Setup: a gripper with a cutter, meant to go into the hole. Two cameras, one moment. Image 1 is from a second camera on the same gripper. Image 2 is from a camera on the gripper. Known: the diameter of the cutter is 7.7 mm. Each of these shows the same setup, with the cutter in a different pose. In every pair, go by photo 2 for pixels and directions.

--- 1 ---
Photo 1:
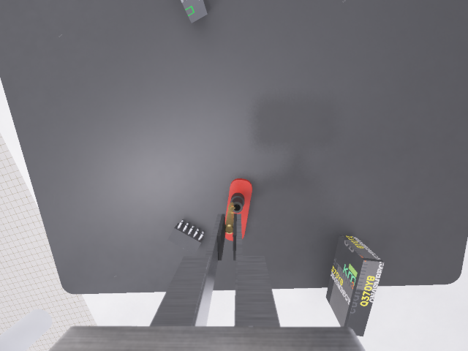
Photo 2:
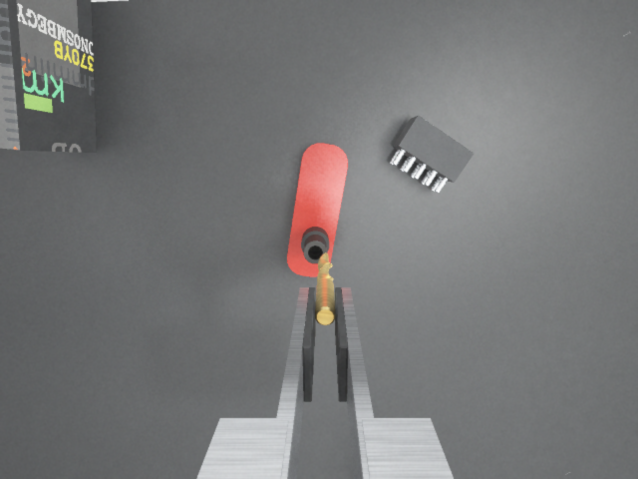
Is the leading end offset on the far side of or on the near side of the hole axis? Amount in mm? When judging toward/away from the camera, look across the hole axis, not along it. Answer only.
4 mm to the far side

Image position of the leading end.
(325, 259)

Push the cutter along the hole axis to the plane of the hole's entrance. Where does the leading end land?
(325, 258)

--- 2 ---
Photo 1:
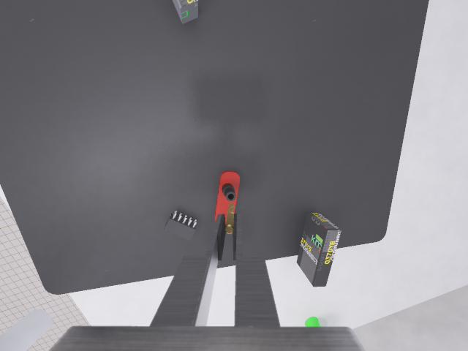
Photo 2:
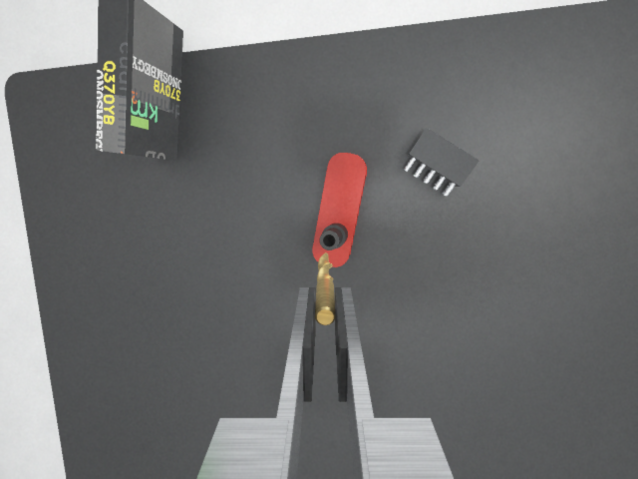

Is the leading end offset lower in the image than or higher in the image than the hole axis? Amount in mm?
5 mm lower

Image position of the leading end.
(325, 259)

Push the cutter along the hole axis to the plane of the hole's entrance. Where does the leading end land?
(336, 247)
